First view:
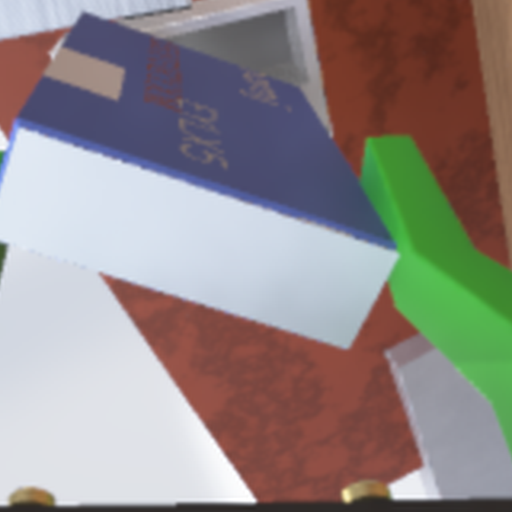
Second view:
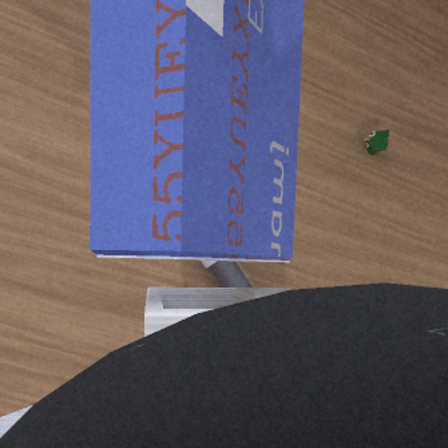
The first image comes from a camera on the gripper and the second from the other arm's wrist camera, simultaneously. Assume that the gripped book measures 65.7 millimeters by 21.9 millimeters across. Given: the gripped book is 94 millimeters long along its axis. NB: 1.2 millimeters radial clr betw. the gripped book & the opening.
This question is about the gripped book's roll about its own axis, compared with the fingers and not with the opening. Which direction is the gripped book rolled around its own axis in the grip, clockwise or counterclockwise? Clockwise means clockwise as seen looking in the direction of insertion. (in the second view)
Clockwise
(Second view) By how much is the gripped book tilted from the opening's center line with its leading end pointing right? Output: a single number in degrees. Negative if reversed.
-1
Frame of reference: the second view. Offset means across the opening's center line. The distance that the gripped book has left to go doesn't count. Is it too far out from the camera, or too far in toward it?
Too far in toward the camera, 4 mm.
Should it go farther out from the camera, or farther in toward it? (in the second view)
Farther out from the camera, 4 mm.
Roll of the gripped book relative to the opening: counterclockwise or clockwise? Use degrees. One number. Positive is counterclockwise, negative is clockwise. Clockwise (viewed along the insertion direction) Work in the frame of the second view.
-34
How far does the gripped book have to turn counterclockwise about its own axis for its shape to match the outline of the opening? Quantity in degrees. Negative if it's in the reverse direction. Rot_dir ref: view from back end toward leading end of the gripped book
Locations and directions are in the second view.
34
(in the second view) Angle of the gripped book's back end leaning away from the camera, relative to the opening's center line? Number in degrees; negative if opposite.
1
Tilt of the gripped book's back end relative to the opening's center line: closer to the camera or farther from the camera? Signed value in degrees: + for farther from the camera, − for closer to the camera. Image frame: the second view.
1
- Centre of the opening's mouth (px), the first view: [191, 72]
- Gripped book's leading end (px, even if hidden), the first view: [179, 83]
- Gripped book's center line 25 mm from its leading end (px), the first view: [181, 110]
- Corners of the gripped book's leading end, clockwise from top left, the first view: [84, 13], [295, 88], [269, 148], [63, 78]
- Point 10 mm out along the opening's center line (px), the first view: [191, 80]
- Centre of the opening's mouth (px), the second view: [206, 295]
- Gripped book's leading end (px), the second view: [208, 260]
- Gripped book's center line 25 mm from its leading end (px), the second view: [211, 158]
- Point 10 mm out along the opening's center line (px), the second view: [207, 257]
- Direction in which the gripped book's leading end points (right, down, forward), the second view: [-0.02, 0.99, 0.11]
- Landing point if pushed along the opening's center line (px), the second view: [208, 297]
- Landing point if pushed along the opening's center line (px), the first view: [179, 75]
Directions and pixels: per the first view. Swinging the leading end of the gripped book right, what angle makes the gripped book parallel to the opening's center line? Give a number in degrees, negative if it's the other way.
1
